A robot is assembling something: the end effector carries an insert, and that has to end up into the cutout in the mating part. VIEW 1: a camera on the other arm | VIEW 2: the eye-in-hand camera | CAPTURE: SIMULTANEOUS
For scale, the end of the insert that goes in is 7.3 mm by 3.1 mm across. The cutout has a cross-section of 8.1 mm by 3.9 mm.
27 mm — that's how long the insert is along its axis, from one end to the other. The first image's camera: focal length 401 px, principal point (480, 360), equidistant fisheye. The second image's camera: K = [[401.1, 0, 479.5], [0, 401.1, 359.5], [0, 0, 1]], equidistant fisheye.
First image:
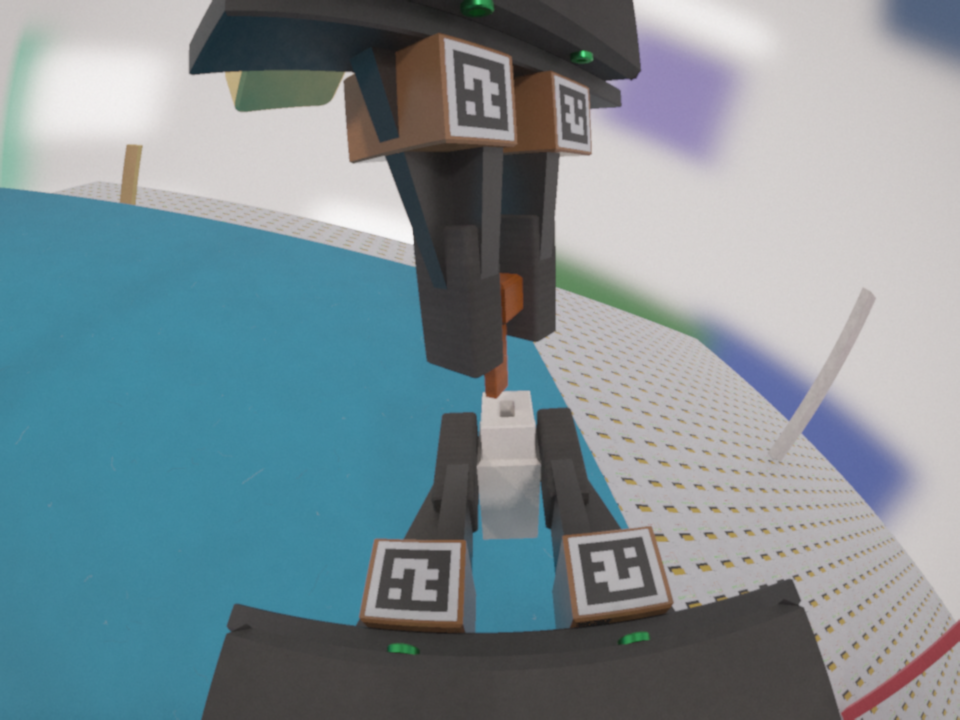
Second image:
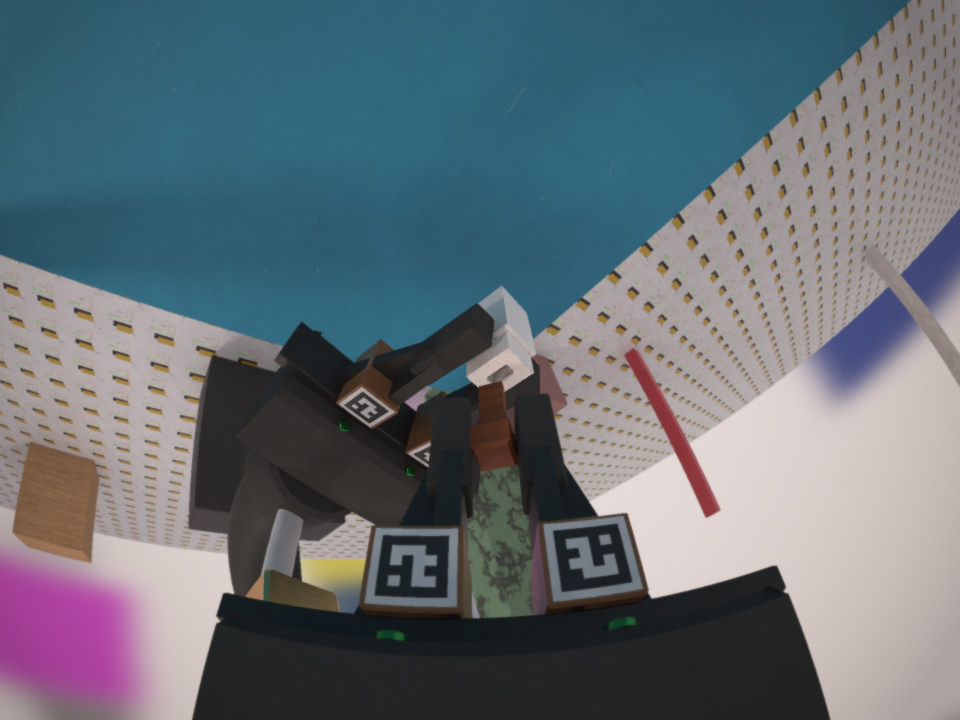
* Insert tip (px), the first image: (497, 390)
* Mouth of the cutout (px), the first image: (507, 407)
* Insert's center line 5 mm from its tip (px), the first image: (496, 371)
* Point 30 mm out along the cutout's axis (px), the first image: (502, 289)
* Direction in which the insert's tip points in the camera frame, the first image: [0.06, 0.90, 0.43]
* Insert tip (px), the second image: (491, 387)
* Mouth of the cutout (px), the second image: (500, 375)
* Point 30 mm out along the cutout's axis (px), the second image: (506, 448)
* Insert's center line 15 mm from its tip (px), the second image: (493, 423)
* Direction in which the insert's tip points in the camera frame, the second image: [-0.01, -0.58, 0.81]
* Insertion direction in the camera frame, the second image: [-0.02, -0.58, 0.81]
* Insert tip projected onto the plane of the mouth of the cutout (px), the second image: (490, 374)
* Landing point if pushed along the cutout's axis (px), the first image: (498, 412)
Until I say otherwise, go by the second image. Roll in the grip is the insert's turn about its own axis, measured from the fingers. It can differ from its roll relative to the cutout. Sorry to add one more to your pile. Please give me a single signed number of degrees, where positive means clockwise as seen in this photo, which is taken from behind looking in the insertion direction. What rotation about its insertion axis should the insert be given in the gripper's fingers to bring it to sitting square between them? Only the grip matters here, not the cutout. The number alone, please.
14
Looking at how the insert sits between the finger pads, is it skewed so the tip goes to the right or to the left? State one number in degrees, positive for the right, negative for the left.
0
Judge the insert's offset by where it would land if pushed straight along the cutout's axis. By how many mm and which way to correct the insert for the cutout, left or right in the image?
3.0 mm right
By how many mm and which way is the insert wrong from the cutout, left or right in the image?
3.0 mm left
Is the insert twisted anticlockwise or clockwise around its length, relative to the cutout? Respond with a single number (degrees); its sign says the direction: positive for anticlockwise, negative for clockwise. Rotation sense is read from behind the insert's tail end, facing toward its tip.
-24
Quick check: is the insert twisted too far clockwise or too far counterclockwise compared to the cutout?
clockwise
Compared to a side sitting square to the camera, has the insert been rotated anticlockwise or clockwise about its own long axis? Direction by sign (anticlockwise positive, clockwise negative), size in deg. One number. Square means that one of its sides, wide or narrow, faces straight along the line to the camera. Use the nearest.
+13
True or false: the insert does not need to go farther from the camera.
False
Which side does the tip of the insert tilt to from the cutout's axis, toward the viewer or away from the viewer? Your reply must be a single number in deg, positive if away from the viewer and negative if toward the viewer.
0
